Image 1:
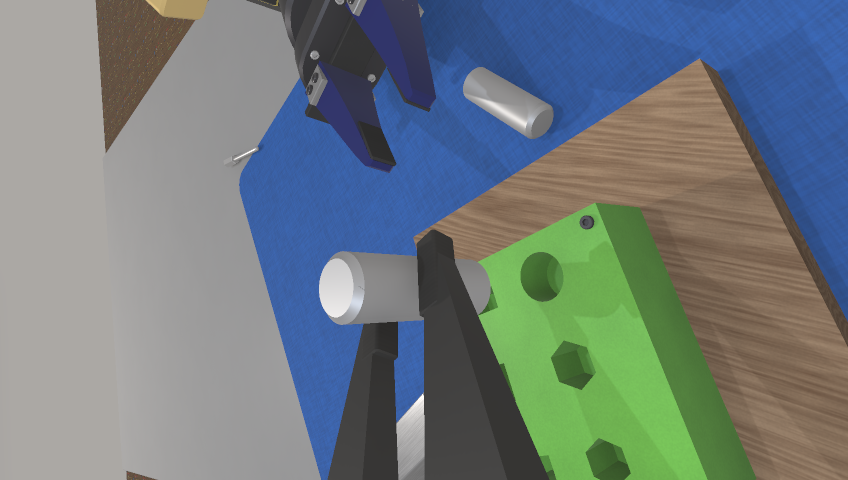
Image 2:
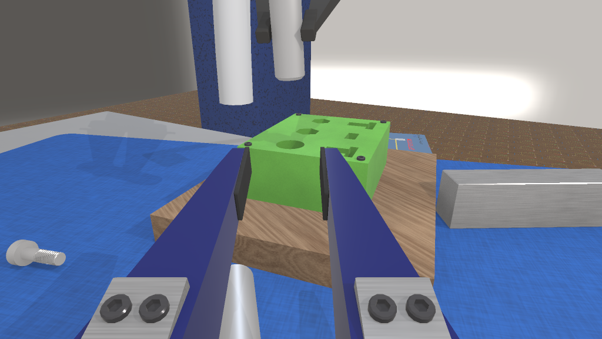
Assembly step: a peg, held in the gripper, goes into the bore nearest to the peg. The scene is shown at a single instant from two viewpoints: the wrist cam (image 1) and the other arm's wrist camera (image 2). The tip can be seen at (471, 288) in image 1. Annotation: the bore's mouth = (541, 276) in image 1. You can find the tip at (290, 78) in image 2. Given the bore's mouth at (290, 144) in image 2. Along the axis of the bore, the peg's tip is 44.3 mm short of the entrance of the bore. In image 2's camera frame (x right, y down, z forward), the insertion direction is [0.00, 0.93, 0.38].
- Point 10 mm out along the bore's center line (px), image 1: (526, 278)
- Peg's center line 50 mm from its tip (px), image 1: (352, 287)
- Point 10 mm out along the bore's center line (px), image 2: (290, 130)
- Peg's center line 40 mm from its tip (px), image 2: (285, 11)
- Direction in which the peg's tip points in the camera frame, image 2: [0.05, 0.91, 0.42]
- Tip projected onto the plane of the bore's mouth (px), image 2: (290, 143)
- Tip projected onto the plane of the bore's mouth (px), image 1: (543, 281)

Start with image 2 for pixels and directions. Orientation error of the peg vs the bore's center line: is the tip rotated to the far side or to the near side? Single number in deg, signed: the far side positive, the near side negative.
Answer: 2

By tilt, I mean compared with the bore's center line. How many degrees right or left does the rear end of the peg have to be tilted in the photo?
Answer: 3° right.

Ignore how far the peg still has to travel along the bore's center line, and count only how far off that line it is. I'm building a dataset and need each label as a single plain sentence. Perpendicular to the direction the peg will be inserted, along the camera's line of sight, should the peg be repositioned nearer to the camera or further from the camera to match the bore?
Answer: It should be repositioned nearer to the camera.

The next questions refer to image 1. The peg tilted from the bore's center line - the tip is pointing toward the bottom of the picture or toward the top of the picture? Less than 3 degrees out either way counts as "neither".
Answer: Down

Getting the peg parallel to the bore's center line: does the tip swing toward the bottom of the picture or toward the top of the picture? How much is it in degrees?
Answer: Up, 4 degrees
